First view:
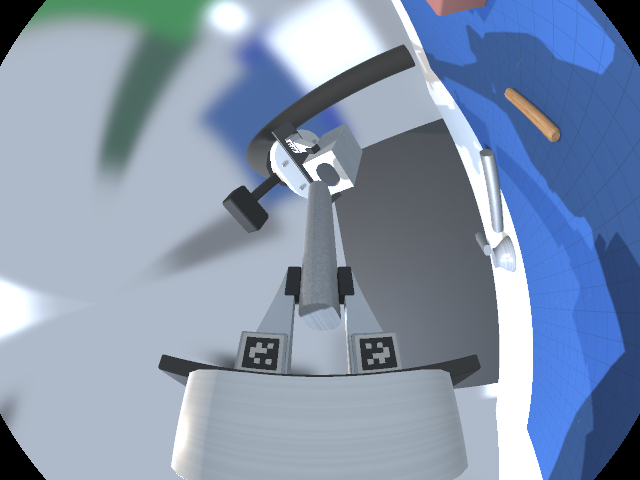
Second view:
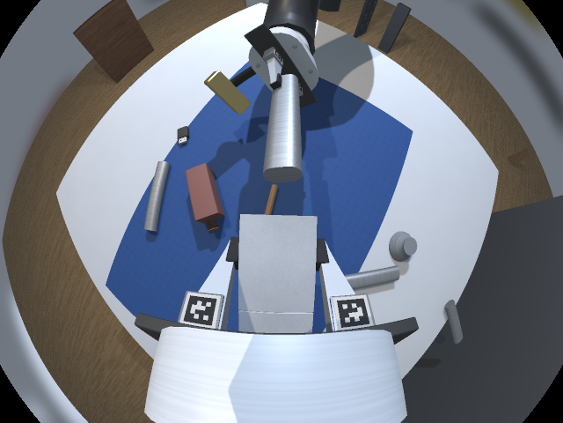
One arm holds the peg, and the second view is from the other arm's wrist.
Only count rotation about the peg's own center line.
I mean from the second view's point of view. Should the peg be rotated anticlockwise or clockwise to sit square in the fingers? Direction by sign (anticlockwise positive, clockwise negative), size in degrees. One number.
19
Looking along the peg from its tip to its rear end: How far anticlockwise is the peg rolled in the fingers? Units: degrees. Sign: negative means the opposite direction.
-19
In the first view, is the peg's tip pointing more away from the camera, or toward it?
Away
